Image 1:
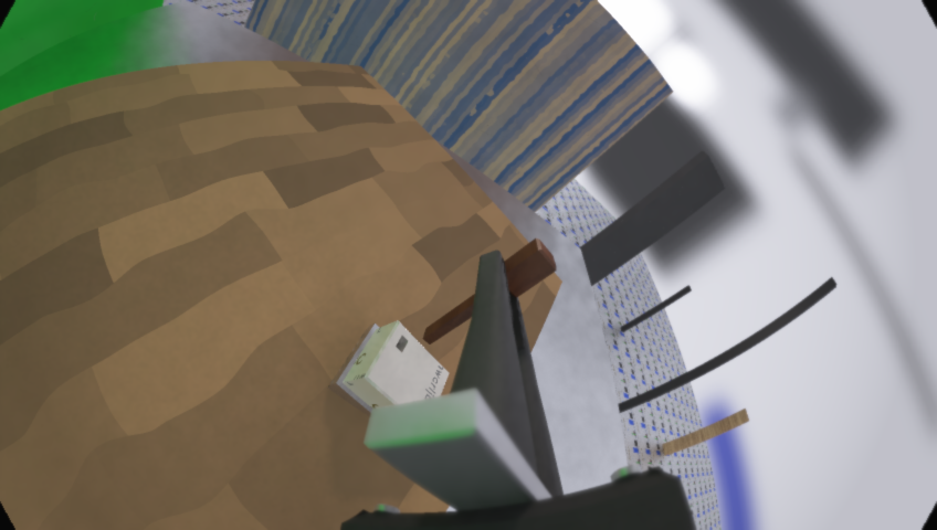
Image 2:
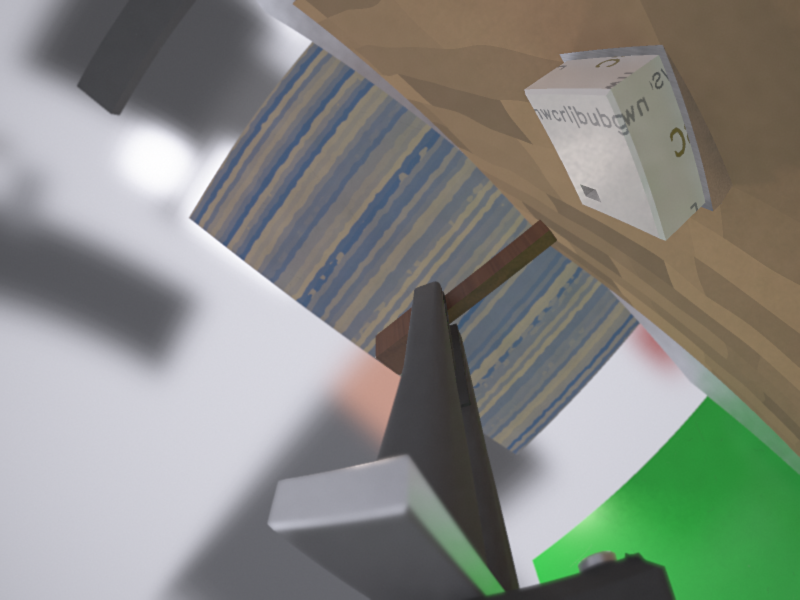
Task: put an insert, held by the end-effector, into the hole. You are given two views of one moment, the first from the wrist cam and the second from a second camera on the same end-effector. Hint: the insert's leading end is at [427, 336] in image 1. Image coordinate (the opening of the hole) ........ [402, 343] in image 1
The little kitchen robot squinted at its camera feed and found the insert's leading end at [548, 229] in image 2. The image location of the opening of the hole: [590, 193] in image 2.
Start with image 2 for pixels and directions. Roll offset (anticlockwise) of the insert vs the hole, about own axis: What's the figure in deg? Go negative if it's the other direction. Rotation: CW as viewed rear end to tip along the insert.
1

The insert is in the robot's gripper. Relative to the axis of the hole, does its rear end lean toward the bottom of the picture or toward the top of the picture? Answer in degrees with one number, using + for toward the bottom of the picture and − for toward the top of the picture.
0

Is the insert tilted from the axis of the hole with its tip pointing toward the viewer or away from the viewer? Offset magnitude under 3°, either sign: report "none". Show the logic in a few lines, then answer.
If it were straight, the insert would be seen about 73° from end-on
It's seen about 87° from end-on
Its rear end leans 87 - 73 = 14° away from the viewer, so its tip points toward the viewer
Answer: Toward

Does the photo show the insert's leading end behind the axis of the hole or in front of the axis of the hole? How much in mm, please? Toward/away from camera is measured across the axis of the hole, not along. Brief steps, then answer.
Image 2: tip at [548, 229], hole at [590, 193]
Image 1: tip at [427, 336], hole at [402, 343]
Let g be the gap along the axis, d the offset away from image 2's camera, and s the offset downward in image 2
s ≈ 0.6 mm
In image 2 it looks 16.8 mm out along the axis: 0.91 g + 0.41 d = 16.8
In image 1 it looks 0.6 mm across the axis (down is positive): -0.92 d - 0.4 s = 0.6
Solving: g = 18.9 mm, d = -0.9 mm
Answer: 0.9 mm in front
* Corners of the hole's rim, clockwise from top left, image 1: [402, 334], [408, 341], [402, 352], [395, 346]
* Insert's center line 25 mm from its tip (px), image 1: [466, 309]
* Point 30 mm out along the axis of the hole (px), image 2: [519, 250]
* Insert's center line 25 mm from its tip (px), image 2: [484, 280]
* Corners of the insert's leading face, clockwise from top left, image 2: [540, 219], [550, 229], [557, 240], [547, 229]
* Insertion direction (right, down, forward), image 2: [0.78, -0.61, -0.10]
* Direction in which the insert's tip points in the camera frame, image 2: [0.73, -0.60, -0.33]
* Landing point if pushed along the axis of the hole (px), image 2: [592, 193]
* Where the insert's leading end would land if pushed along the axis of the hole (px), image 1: [401, 345]

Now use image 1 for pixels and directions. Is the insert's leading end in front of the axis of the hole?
Yes

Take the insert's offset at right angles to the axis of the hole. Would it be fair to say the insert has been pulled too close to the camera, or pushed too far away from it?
pulled

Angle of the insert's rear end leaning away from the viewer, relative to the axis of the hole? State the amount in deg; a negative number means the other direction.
5
